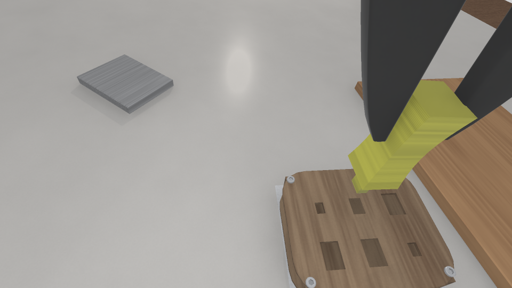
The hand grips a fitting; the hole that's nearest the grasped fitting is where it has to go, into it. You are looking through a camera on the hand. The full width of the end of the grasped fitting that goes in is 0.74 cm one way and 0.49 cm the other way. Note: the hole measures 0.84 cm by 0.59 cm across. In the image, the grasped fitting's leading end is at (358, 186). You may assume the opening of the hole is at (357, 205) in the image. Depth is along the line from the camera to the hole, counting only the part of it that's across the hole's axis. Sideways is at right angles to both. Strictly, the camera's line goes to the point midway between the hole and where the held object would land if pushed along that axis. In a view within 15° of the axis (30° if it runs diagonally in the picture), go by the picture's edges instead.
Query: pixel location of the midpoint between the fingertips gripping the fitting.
(407, 136)
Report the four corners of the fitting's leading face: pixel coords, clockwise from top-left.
(351, 180), (360, 180), (365, 193), (356, 193)
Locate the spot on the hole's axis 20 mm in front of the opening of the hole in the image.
(372, 184)
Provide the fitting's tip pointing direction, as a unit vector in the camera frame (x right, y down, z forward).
[-0.15, 0.64, 0.76]
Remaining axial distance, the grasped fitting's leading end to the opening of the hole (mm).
7.4 mm
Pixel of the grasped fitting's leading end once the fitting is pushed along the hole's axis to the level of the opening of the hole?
(353, 194)
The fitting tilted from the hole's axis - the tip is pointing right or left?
Left
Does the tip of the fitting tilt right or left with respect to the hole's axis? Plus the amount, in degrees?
5° left
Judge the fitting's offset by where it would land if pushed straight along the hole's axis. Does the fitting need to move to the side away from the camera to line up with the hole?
No
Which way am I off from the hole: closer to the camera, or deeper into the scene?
Deeper into the scene.
